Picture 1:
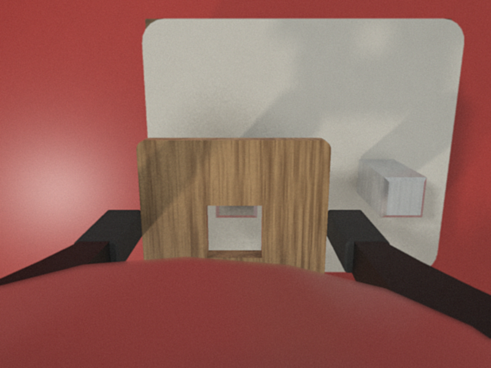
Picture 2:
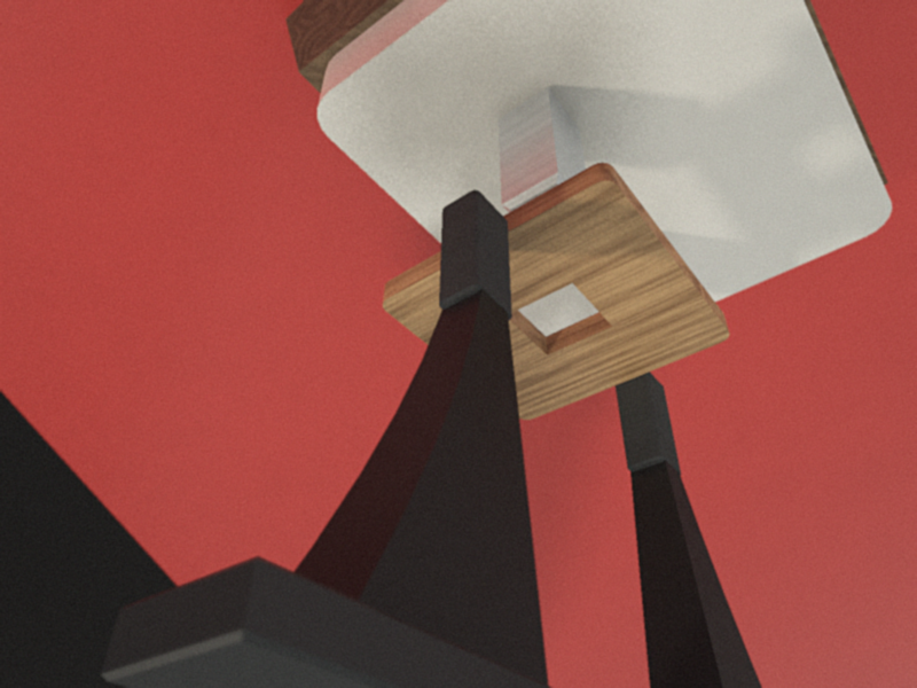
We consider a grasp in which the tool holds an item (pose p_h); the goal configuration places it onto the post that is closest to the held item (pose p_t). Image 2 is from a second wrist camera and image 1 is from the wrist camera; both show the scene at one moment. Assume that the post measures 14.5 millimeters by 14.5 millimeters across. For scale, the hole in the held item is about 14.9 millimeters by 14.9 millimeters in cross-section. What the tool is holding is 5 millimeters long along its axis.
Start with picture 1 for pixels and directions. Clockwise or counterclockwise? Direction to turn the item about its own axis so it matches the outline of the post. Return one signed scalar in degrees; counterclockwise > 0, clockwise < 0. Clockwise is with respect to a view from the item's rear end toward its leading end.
0

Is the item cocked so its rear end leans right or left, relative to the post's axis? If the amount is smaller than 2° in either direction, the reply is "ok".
ok

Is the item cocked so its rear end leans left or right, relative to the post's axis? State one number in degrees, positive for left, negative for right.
0

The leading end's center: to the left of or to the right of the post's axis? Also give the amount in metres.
Right, 0.0001 m

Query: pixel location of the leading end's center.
x=234, y=225

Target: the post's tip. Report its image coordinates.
x=236, y=198

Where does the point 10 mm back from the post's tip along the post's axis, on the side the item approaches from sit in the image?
x=235, y=207

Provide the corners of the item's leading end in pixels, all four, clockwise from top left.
x=140, y=137, x=327, y=137, x=319, y=304, x=151, y=304

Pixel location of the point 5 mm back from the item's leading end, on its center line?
x=234, y=232

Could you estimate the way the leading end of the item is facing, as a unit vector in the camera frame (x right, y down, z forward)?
[0.00, -0.25, 0.97]

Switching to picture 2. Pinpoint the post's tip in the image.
x=547, y=213

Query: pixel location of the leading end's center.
x=557, y=302

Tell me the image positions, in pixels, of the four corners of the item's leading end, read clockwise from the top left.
x=379, y=285, x=606, y=156, x=728, y=318, x=523, y=404

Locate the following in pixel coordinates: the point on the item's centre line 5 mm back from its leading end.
x=559, y=321

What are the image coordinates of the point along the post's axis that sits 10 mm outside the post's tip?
x=551, y=244

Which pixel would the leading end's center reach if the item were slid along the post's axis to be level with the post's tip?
x=548, y=213

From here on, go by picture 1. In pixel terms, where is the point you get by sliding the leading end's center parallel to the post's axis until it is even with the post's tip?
x=236, y=198
